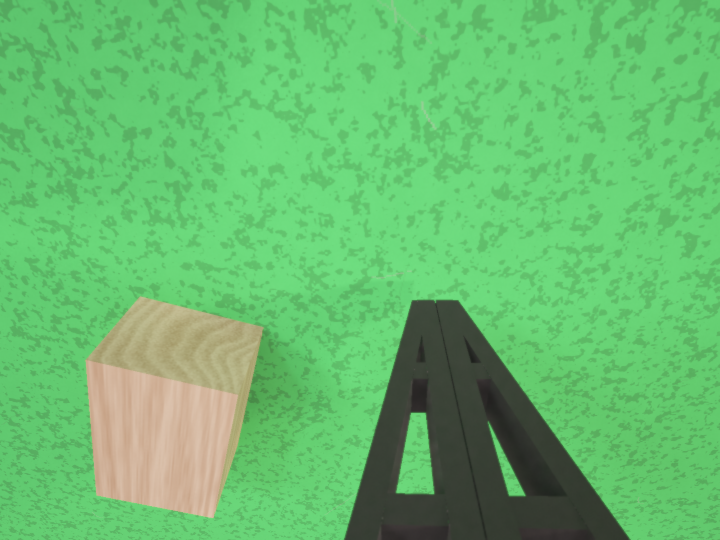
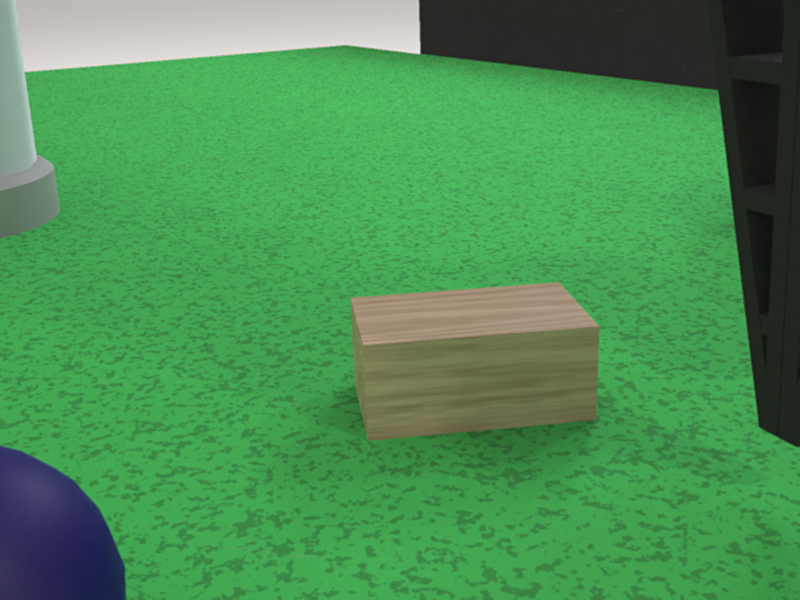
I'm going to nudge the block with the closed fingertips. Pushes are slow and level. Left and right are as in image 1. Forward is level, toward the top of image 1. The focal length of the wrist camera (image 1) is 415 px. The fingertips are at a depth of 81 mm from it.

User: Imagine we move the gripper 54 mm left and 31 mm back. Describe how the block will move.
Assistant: It slides, and turns counterclockwise by about 20° (seen from above).

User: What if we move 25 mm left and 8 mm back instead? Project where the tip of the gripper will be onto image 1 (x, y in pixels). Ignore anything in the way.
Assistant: (308, 338)

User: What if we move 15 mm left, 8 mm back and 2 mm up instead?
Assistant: (357, 346)

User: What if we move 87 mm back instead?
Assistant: (407, 539)
